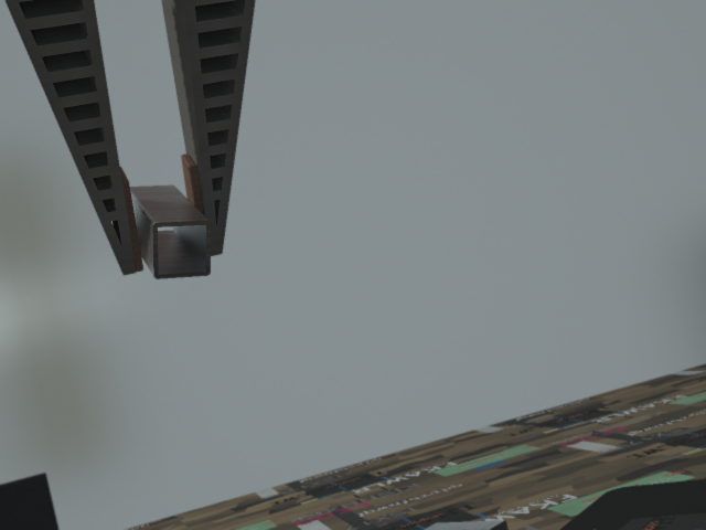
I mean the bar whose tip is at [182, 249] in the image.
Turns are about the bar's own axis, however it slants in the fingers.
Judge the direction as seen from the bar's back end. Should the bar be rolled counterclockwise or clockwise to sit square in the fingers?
clockwise
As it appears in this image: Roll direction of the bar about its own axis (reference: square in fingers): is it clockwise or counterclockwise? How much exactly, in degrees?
clockwise, 9.2°
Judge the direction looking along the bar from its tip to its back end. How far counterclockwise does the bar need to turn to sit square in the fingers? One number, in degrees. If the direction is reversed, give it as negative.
9.2
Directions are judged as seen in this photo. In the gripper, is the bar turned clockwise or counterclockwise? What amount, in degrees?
clockwise, 9.2°
